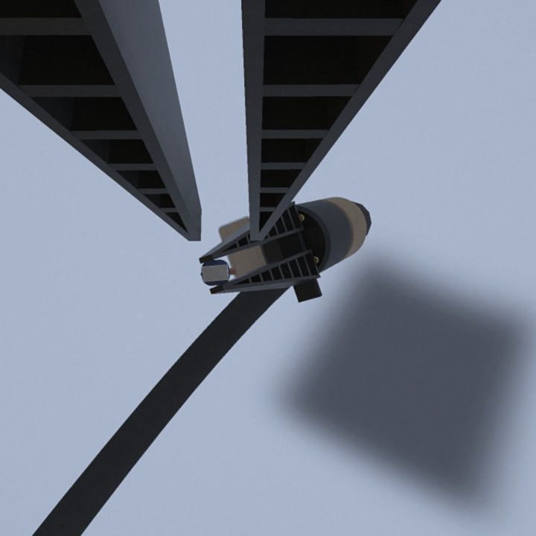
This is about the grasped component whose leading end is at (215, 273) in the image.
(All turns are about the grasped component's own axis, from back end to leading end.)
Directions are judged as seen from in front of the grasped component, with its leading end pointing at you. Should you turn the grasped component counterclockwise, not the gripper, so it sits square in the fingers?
Yes
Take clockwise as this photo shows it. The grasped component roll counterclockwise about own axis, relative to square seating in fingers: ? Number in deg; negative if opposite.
-15
